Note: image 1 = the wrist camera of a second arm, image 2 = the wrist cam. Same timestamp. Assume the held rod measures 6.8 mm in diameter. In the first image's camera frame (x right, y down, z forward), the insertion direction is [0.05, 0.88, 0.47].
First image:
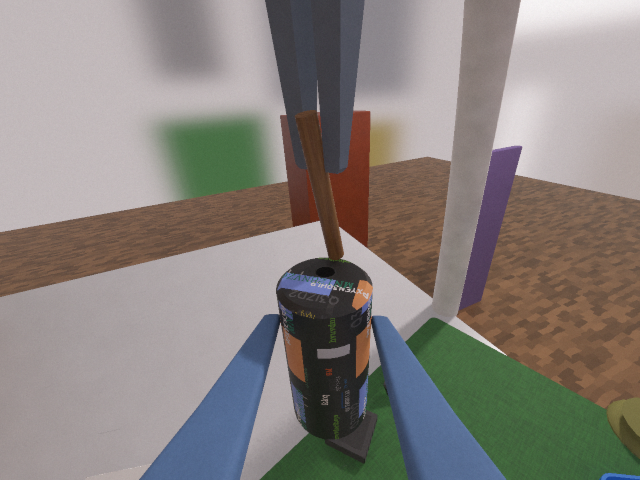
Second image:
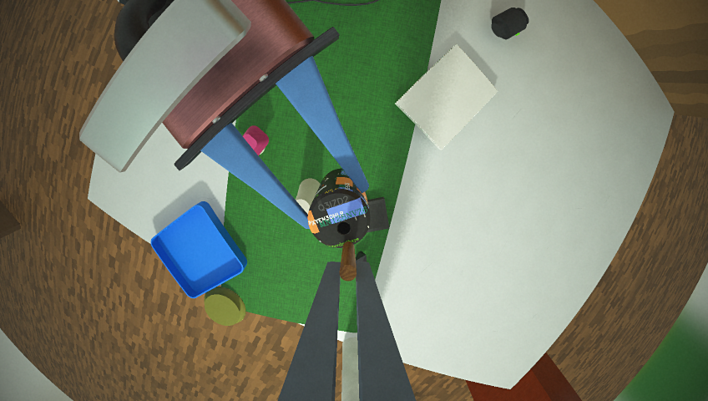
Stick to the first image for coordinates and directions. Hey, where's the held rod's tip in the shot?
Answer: (336, 254)
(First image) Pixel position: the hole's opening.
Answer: (325, 271)
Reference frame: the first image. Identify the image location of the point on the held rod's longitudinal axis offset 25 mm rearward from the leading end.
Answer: (325, 204)
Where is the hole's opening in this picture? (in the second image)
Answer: (343, 228)
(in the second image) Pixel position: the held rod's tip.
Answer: (348, 247)
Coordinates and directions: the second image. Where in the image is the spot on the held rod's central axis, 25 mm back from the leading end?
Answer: (348, 256)
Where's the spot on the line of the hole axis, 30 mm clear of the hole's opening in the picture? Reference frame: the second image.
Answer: (342, 250)
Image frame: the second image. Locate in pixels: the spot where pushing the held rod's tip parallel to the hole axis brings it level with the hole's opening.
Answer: (348, 246)
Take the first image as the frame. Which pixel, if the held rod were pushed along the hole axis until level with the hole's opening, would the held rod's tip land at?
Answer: (336, 256)
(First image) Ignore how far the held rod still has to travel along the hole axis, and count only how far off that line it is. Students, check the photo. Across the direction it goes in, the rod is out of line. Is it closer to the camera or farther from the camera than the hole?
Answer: Farther
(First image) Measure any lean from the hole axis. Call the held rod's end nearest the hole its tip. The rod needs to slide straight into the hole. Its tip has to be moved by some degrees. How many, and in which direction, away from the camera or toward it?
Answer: 11.2 degrees, toward the camera.
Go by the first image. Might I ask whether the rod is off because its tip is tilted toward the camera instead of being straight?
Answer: No
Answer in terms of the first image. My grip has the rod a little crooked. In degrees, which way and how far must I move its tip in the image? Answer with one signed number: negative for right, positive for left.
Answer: 8.2°
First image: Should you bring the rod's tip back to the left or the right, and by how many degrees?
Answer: The left, 8.2°
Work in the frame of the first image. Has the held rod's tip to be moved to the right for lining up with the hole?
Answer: no
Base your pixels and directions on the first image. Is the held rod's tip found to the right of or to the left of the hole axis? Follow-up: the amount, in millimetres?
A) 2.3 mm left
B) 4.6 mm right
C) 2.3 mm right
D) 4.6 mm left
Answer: B
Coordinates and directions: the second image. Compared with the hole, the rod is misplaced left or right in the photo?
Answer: Right
